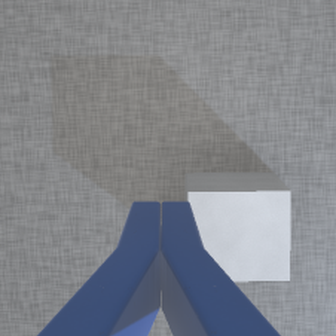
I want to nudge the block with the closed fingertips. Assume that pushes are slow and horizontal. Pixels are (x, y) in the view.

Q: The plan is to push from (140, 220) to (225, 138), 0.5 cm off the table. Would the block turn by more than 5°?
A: Yes
